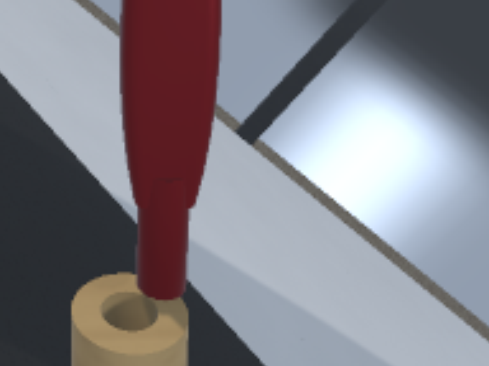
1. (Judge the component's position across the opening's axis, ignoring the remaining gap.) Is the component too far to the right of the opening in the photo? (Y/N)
Y
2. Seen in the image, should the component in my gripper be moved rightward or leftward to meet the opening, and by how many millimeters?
Leftward, 2.8 mm
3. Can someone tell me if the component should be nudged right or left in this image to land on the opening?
It should be nudged left.
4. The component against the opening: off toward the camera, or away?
away
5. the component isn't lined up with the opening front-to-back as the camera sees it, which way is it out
back, away from the camera
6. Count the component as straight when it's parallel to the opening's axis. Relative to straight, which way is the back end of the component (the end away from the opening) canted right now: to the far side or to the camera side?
Far side
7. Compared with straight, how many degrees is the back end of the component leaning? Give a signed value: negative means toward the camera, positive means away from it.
+3°
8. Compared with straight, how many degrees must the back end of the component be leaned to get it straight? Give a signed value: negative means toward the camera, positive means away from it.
-3°
